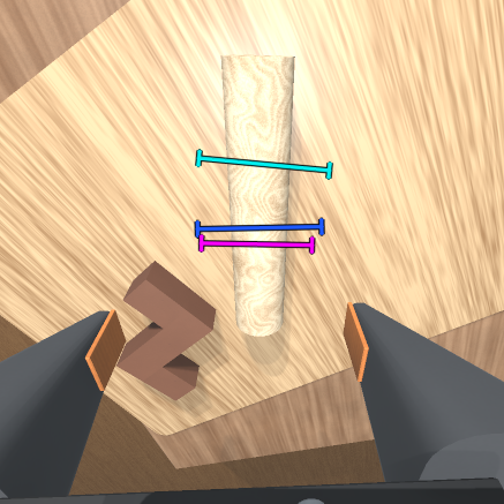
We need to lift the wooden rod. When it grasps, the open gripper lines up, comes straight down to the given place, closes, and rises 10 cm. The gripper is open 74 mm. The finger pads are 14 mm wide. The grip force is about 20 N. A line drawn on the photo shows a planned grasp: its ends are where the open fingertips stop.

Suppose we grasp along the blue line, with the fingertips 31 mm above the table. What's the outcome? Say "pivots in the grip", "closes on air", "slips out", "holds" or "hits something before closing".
slips out
